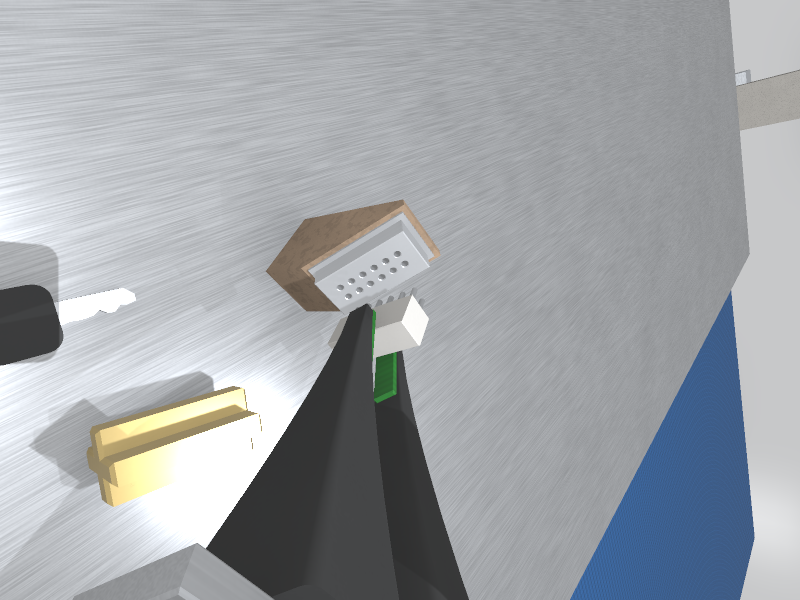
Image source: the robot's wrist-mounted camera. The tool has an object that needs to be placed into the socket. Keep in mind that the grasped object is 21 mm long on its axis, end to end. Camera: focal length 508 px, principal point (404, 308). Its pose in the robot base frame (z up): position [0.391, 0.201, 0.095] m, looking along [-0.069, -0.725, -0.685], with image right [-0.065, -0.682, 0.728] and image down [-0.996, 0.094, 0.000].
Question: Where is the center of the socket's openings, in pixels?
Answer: (372, 276)
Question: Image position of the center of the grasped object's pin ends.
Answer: (389, 304)
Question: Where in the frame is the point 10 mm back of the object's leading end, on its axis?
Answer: (381, 323)
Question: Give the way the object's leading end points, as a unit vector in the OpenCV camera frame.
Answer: [0.25, -0.63, 0.73]
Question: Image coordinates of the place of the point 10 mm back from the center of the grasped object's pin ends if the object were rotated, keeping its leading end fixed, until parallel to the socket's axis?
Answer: (391, 322)
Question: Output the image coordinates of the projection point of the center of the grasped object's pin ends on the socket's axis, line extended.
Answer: (373, 293)
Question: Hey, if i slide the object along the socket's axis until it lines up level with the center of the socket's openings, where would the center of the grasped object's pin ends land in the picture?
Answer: (387, 287)
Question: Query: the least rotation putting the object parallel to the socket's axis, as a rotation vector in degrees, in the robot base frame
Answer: [16, 9, 7]
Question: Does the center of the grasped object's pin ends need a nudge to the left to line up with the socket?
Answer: Yes
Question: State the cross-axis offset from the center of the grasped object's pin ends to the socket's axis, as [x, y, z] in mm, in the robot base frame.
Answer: [4.8, 6.3, -1.3]
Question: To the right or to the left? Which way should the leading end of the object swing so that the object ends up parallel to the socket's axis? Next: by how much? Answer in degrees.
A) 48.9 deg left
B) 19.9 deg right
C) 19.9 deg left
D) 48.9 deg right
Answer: C
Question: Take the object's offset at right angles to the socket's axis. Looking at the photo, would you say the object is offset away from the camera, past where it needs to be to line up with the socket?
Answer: Yes
